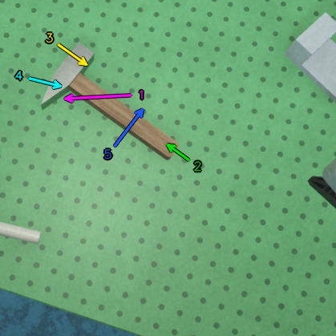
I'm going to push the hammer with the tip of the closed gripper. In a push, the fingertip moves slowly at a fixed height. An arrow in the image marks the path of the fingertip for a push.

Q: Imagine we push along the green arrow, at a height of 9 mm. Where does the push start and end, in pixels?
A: From (188, 159) to (167, 145)

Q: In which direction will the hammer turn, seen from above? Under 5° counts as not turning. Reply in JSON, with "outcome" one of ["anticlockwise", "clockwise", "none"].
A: {"outcome": "none"}
